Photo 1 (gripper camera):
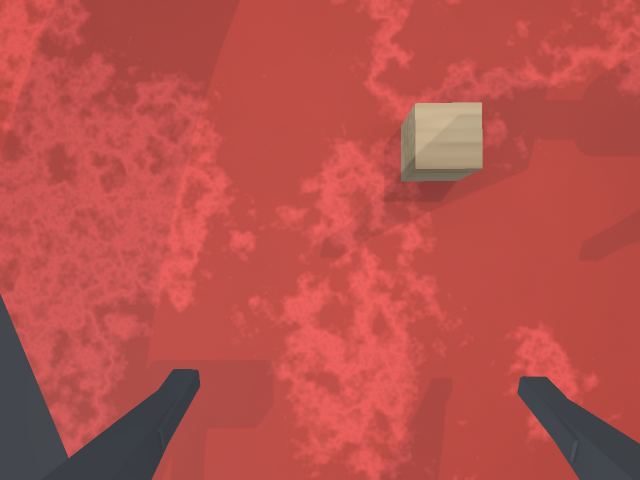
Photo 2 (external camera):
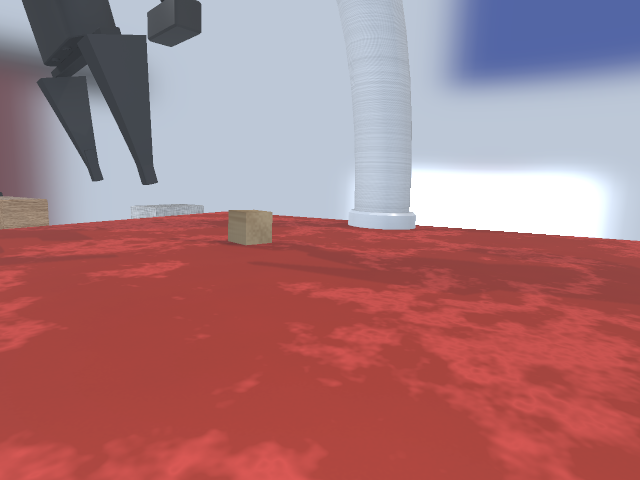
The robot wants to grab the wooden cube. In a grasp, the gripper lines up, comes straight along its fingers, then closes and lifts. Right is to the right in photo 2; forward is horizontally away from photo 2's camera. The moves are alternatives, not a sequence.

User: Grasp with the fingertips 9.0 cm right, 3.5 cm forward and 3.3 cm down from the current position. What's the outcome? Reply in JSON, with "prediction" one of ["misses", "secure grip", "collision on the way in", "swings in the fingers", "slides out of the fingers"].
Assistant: {"prediction": "secure grip"}

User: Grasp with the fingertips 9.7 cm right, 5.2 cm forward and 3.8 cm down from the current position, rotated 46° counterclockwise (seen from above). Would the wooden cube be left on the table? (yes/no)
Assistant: yes

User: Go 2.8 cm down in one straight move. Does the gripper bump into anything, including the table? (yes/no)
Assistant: no
